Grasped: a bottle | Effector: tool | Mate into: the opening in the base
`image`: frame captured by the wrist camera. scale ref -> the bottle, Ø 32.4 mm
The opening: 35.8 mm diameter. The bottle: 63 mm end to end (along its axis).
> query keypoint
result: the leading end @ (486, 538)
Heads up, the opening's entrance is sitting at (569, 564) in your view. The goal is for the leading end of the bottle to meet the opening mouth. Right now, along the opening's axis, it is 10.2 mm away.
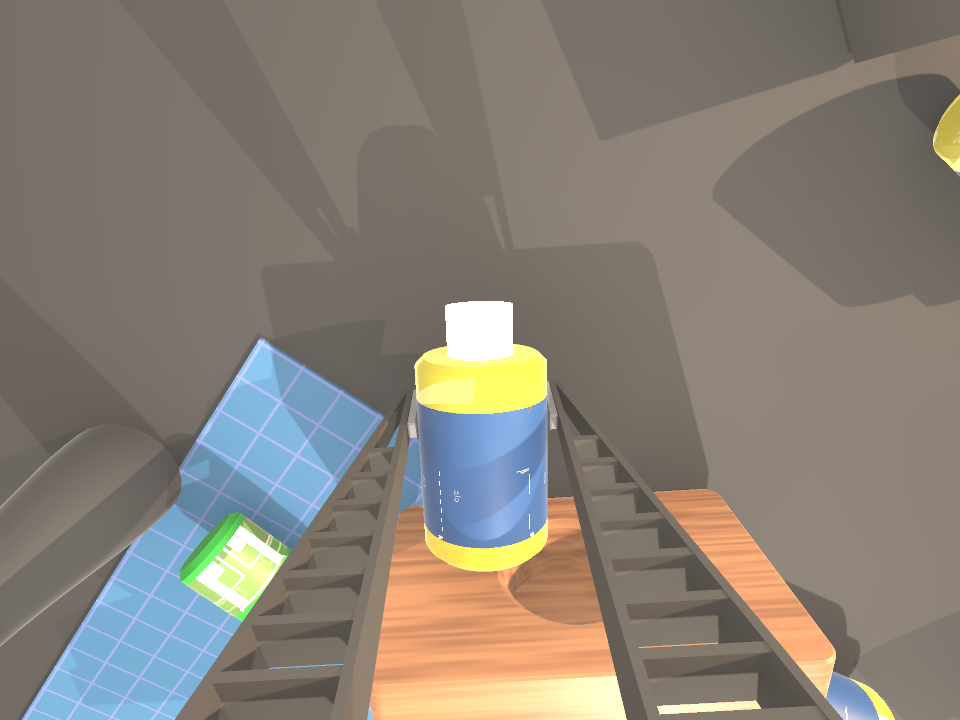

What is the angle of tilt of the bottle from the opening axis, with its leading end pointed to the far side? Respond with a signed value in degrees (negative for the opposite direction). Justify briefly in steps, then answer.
If it were straight, the bottle would be seen about 50° from end-on
It's seen about 58° from end-on
Its back end leans 58 - 50 = 8° to the far side, so its leading end points to the near side
Answer: -8
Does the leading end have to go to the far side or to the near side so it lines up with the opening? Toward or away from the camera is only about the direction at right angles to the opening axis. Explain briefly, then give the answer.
Leading end at (486, 538), opening at (569, 564)
Gap along the axis ≈ 10.2 mm
Pushed straight in, it lands at (488, 569)
Its miss has a component of 3.9 px to the near side
Scale that way ≈ 2.65 px/mm
Offset = 3.9 / 2.65 = 1.5 mm
Answer: far side
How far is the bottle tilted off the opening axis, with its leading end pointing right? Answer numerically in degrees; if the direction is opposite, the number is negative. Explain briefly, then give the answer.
Leading end at (486, 538)
50 mm back along its center line: (480, 356)
If it were straight, that would be at (474, 364)
The difference has a component of 4.4 px right
At about 4.16 px/mm, that's 4.4 / 4.16 = 1.1 mm
Its back end leans asin(1.1 / 50) = 1° that way, so its leading end points left
Answer: -1
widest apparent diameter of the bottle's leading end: 106 px
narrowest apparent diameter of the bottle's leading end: 59 px
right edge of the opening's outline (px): (635, 564)
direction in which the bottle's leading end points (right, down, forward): [0.03, 0.97, 0.22]
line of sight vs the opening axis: 48°
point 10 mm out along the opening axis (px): (569, 535)
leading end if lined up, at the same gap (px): (569, 534)
